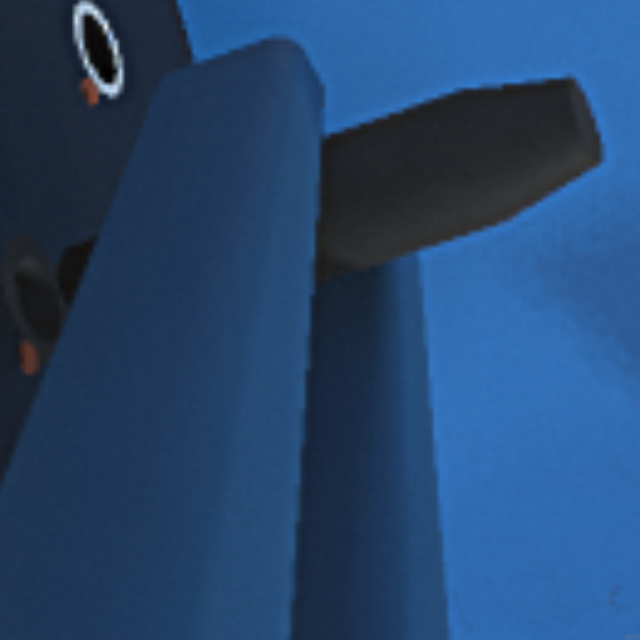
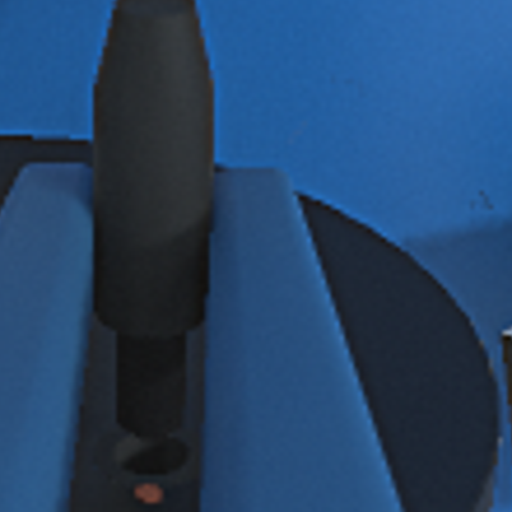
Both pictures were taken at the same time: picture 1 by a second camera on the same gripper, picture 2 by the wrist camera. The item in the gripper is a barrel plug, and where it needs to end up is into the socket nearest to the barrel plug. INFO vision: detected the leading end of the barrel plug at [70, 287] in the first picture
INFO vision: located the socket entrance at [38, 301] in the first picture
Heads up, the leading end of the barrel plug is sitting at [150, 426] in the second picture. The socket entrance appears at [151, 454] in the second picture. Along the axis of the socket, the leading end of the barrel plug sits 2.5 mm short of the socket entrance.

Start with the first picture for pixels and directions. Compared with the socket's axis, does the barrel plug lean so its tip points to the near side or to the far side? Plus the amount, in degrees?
0°
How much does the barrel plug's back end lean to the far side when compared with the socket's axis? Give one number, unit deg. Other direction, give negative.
0
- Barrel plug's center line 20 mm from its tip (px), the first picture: [344, 202]
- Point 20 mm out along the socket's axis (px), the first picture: [309, 217]
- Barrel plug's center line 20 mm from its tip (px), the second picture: [152, 205]
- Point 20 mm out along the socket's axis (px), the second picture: [152, 236]
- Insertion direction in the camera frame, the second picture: [-0.03, 0.84, 0.54]
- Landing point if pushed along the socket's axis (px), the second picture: [150, 452]
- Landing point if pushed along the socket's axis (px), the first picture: [38, 297]
